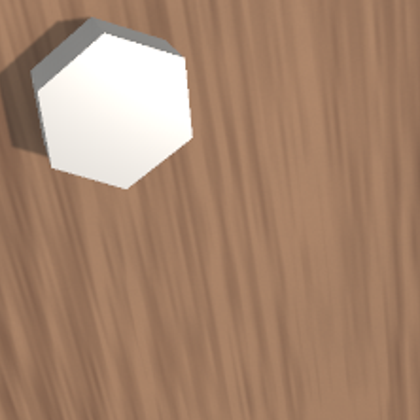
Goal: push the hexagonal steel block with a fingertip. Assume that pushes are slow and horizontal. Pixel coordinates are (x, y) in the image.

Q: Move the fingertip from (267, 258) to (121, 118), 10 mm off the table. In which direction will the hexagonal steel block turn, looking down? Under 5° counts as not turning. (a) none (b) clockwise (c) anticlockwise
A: a
